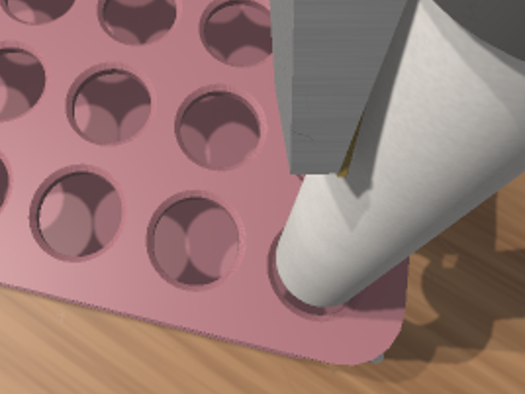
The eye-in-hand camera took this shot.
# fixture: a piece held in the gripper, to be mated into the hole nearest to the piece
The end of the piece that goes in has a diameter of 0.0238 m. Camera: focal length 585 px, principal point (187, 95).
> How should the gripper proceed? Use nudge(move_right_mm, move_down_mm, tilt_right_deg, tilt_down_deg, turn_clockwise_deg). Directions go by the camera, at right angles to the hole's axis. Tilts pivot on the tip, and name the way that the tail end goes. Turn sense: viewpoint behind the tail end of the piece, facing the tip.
nudge(2.5, -0.1, 2, 4, 0)

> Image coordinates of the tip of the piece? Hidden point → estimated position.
(320, 261)

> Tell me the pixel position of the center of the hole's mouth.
(318, 267)

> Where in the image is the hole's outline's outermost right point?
(362, 267)

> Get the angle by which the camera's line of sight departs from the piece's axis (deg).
15

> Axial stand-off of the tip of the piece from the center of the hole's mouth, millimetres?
Hard to tell from nearly end-on: probably 0 to 17 mm. A look from the side would help.

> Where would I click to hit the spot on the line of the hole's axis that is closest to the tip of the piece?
(329, 260)

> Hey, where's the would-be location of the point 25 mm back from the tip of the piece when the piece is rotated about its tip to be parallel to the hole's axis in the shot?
(343, 247)

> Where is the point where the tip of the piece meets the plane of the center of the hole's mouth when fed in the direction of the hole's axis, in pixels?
(309, 267)
